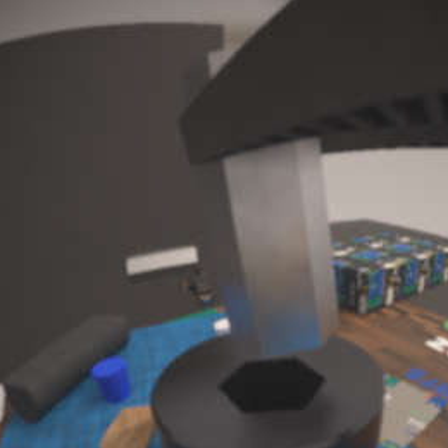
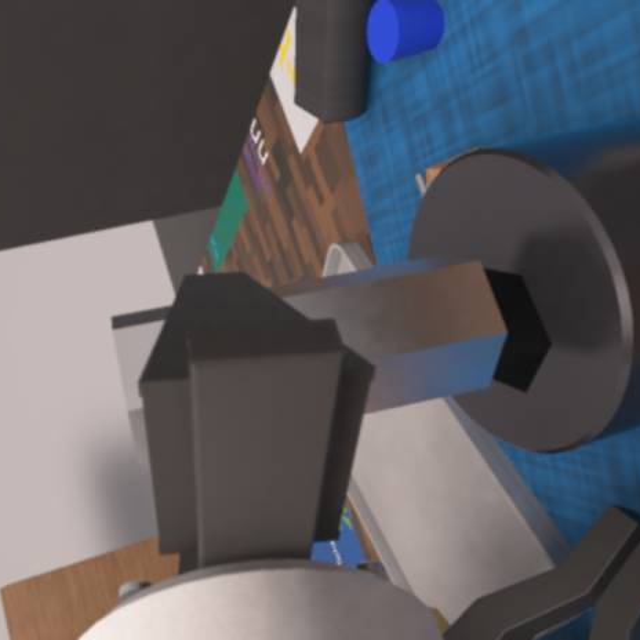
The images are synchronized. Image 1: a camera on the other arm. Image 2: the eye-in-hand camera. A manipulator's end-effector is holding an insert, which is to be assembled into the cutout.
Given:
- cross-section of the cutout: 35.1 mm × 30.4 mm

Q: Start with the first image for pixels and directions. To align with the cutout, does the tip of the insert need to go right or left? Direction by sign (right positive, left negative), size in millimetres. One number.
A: -5.4

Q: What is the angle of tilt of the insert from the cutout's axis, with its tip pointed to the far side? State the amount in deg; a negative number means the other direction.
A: -1

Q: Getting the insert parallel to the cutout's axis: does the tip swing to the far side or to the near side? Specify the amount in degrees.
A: Far side, 1°

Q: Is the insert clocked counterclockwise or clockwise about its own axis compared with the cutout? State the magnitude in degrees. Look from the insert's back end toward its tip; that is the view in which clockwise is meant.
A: Counterclockwise, 3°

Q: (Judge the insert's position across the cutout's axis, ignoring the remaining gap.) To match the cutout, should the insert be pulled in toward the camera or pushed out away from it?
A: Pulled in

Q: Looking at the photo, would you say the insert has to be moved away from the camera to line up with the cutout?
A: No
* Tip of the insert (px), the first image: [286, 331]
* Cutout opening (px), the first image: [272, 382]
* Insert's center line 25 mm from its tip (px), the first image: [273, 254]
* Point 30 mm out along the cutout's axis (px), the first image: [265, 291]
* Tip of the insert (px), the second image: [463, 319]
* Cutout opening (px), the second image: [498, 328]
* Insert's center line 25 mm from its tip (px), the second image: [365, 338]
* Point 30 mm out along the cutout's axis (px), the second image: [395, 357]
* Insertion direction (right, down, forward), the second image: [0.94, -0.24, 0.24]
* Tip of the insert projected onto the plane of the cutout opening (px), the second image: [512, 305]
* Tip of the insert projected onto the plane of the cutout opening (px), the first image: [287, 370]

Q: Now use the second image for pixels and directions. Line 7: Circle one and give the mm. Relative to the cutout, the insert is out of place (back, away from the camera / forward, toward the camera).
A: Forward, toward the camera, 7.7 mm

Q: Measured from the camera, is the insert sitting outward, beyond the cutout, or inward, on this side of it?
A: Inward
